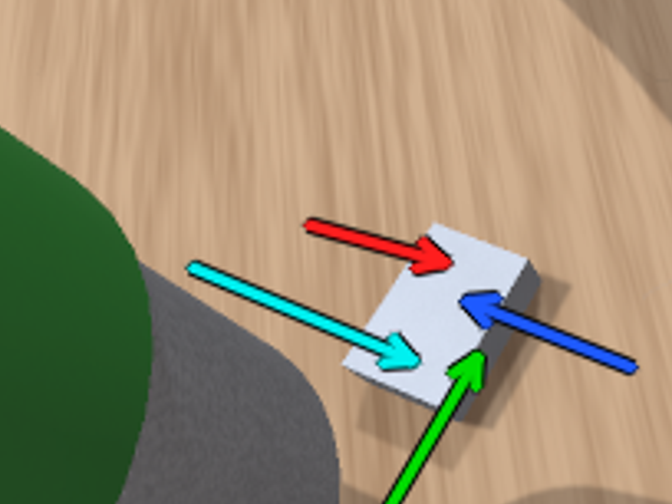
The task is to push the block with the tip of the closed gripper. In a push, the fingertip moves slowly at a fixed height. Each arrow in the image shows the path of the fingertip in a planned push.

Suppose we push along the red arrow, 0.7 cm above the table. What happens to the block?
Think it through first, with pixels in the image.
The push goes from [309, 225] to [444, 262].
In the image, it goes mostly right.
The center of mass is at [447, 320].
The push's line passes above the center of mass.
Pushing right, above the center of mass, turns it clockwise.
Answer: It slides, and turns clockwise by about 15° (seen from above).
